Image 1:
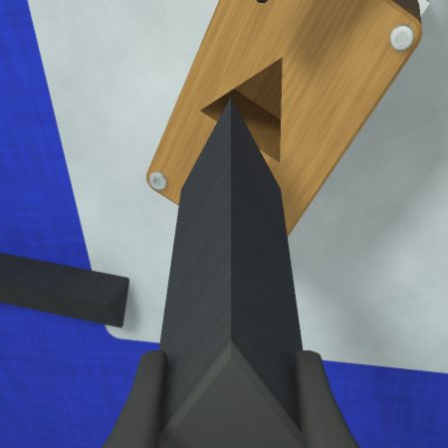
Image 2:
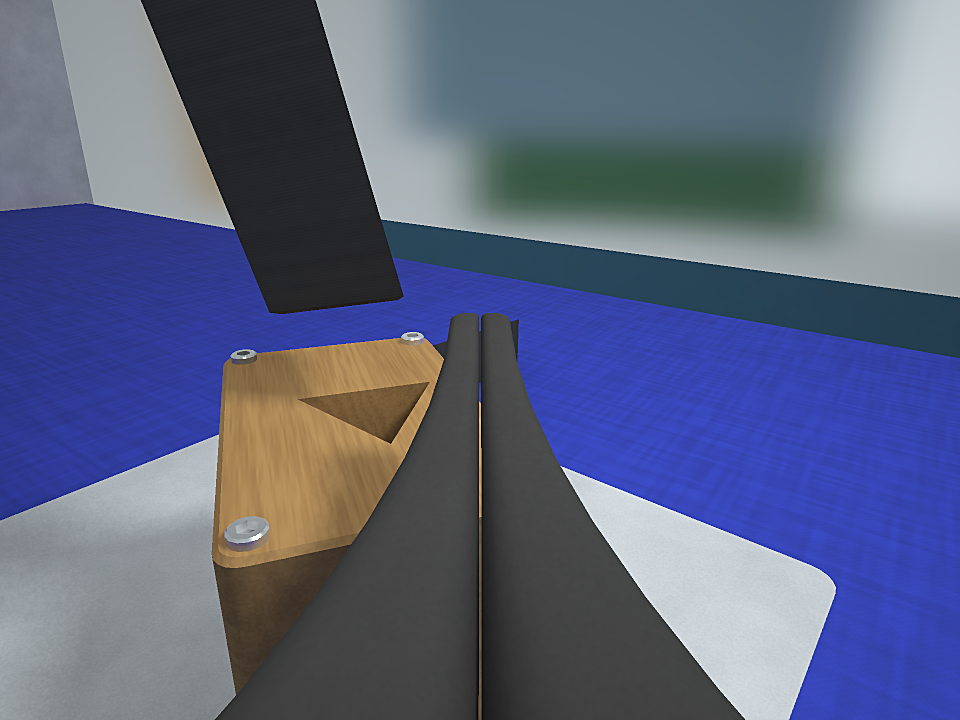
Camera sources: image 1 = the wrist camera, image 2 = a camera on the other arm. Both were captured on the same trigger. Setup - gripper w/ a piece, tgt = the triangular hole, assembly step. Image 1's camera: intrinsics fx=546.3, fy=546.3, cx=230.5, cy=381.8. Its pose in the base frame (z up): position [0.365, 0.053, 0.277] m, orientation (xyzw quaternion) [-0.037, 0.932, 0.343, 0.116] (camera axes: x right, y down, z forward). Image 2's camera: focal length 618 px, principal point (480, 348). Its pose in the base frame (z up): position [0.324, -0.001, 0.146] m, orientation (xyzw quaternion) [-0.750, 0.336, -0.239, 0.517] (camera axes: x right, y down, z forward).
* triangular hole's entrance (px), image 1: (253, 112)
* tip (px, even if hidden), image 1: (230, 159)
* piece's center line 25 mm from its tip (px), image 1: (230, 197)
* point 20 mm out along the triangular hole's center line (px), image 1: (239, 129)
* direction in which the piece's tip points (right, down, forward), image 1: [0.00, -0.71, 0.70]
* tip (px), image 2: (352, 291)
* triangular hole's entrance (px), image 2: (373, 406)
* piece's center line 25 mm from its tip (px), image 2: (315, 182)
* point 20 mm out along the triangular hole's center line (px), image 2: (368, 324)
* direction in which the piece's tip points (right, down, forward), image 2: [0.21, 0.86, 0.45]
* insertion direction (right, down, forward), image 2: [-0.01, 0.94, 0.35]
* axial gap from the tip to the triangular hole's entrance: 26 mm
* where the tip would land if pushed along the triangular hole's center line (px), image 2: (358, 395)
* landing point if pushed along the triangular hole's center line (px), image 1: (248, 134)

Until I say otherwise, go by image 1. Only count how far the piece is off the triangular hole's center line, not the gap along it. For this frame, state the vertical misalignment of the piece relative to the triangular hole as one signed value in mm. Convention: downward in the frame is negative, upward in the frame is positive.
-7 mm

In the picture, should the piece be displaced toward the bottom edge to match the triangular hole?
No

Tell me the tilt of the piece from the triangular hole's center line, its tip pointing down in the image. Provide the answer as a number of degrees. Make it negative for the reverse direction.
-5

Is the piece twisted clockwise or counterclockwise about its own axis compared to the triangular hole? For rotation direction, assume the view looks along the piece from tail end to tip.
counterclockwise

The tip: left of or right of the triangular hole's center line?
left

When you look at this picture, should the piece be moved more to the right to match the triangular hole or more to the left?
right

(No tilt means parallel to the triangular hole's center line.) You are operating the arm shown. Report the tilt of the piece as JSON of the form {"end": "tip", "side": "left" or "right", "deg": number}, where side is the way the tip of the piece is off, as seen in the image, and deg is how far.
{"end": "tip", "side": "left", "deg": 14}

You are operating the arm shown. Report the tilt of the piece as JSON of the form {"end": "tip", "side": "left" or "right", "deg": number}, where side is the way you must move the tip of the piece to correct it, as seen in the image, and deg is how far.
{"end": "tip", "side": "right", "deg": 14}

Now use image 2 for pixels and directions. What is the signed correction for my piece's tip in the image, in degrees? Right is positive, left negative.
-14°

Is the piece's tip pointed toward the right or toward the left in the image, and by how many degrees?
Toward the right, 14°
